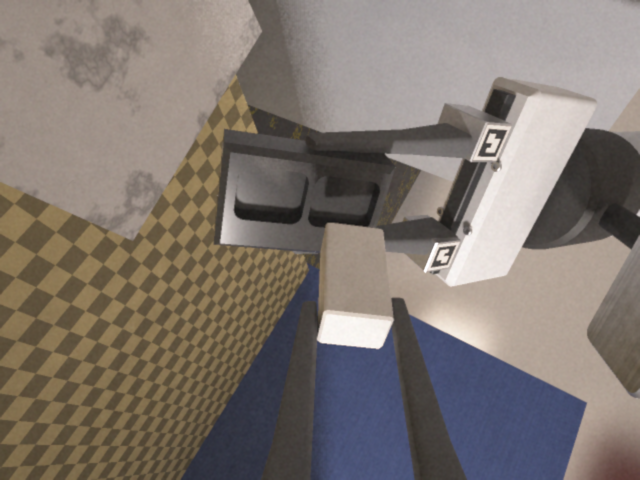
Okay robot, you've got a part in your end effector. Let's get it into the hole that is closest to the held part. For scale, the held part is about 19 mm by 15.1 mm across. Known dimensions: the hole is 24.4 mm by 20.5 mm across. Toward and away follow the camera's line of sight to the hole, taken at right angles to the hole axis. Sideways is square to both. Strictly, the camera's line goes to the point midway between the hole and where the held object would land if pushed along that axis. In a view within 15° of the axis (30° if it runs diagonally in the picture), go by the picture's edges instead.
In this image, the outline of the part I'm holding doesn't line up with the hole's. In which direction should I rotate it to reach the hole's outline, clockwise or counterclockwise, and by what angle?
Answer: Clockwise, 5°.
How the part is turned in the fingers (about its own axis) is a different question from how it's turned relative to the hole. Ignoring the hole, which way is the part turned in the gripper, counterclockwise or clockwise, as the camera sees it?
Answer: It's turned clockwise in the gripper.
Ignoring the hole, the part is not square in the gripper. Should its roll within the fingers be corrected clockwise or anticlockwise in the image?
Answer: Anticlockwise
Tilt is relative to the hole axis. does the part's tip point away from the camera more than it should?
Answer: no
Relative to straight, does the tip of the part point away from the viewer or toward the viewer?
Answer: toward
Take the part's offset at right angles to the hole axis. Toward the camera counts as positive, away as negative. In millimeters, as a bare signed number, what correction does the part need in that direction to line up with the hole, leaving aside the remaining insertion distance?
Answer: 4
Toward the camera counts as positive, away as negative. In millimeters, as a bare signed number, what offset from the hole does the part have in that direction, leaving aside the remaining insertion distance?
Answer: -4
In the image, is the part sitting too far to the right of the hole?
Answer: No
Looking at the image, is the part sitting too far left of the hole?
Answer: Yes
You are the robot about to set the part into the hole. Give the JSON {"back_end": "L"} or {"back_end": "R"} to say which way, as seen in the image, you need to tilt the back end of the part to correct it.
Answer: {"back_end": "R"}
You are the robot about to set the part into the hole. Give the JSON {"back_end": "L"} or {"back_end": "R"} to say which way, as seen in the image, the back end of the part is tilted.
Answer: {"back_end": "L"}
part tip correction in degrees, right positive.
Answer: -15
